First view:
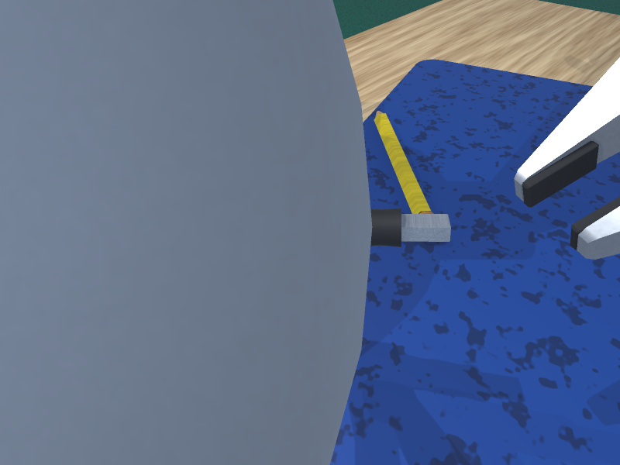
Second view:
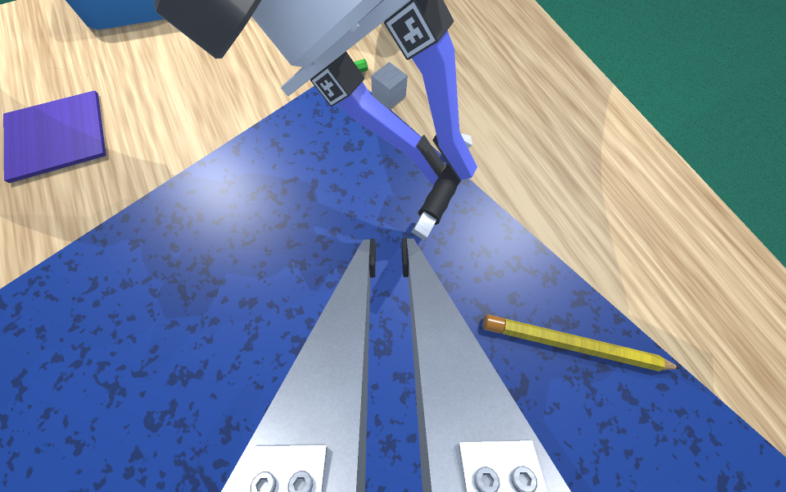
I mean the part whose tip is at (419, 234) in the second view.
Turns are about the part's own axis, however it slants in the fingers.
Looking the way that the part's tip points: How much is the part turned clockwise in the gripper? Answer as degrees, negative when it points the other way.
28

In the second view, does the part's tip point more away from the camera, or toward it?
toward
